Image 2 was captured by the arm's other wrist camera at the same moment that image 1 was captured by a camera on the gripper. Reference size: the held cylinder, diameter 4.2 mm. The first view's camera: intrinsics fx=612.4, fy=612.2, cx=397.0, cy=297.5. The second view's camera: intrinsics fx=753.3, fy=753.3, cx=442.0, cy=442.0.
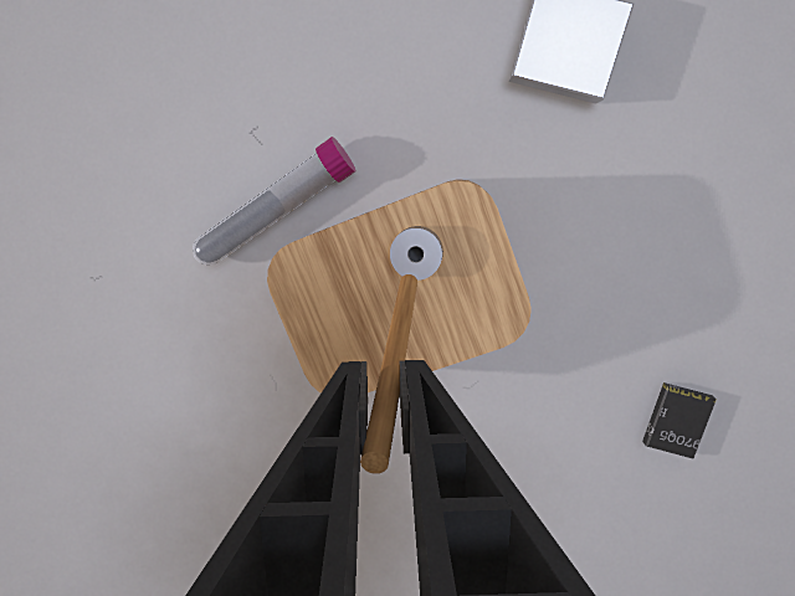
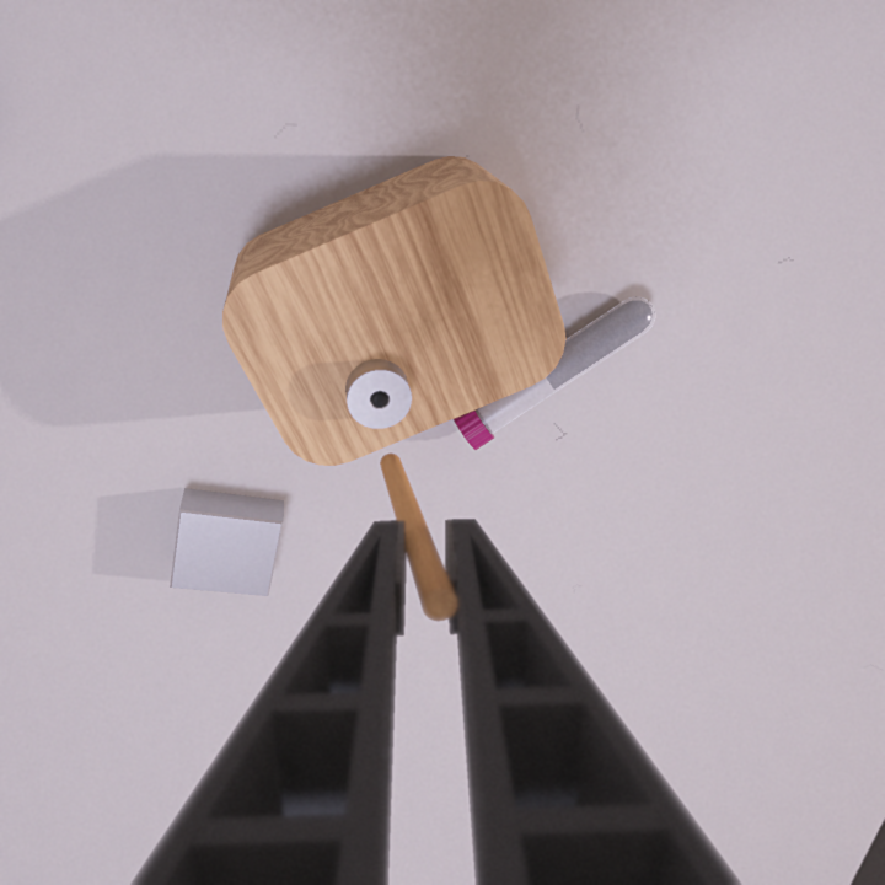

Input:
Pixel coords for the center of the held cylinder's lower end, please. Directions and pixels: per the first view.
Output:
(408, 282)
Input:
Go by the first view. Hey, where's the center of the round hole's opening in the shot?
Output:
(415, 254)
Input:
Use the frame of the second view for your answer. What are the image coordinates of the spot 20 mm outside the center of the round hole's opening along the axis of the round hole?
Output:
(388, 440)
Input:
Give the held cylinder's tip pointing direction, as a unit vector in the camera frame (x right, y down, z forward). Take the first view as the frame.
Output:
[0.10, -0.45, 0.89]
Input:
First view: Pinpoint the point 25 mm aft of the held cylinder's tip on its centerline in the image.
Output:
(398, 334)
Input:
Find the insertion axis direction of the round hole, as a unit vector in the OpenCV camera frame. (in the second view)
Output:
[-0.17, -0.48, 0.86]
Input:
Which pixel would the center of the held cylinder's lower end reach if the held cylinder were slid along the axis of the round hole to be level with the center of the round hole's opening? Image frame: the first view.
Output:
(419, 261)
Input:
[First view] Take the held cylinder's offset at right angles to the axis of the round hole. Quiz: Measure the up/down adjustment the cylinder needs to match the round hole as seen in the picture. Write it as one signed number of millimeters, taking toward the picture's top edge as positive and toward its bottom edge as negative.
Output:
+2.1 mm
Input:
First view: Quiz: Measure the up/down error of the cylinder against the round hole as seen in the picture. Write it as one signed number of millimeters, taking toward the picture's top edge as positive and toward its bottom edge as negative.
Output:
-2.1 mm
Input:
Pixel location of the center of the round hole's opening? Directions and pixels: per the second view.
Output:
(379, 400)
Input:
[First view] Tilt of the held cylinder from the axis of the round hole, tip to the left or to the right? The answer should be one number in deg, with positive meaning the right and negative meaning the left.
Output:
-0.5
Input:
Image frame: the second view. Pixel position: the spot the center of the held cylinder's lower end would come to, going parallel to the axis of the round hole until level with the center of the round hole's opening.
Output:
(375, 392)
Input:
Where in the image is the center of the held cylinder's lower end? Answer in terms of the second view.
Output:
(390, 463)
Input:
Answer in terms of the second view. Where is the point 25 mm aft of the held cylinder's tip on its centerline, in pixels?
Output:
(404, 503)
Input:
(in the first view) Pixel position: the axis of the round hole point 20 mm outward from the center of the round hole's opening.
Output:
(409, 264)
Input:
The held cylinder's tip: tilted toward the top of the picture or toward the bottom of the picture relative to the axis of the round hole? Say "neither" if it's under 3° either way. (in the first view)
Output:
Up
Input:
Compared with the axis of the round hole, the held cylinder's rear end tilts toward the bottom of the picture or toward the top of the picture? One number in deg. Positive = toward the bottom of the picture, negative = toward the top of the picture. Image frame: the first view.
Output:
14.8
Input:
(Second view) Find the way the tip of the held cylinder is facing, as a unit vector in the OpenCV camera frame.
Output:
[-0.16, -0.24, 0.96]
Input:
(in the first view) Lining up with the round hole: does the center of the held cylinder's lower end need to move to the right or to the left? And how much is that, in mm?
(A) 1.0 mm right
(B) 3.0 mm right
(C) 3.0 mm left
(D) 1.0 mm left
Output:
D
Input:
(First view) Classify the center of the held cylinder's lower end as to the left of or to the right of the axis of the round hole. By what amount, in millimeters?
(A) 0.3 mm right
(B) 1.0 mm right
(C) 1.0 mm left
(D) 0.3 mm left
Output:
B
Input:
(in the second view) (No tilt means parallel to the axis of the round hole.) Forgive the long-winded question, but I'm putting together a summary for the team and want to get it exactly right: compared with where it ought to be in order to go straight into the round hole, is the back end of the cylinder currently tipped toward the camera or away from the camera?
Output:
Toward
